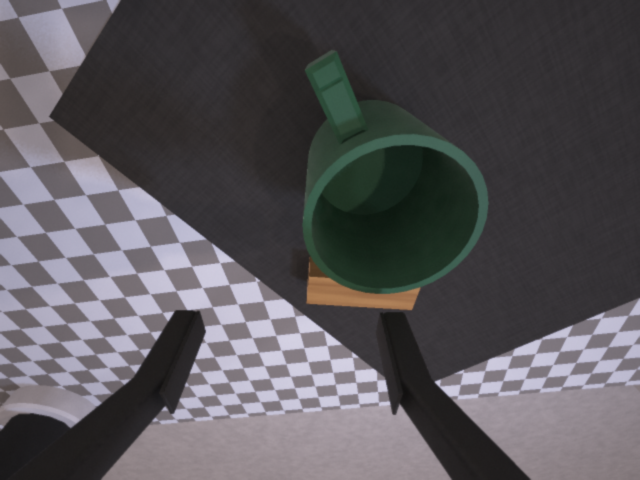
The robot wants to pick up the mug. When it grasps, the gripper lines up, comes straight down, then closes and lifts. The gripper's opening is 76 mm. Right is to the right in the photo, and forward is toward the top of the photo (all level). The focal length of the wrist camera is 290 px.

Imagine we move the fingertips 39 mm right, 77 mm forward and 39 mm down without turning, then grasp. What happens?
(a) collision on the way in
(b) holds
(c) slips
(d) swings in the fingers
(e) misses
b
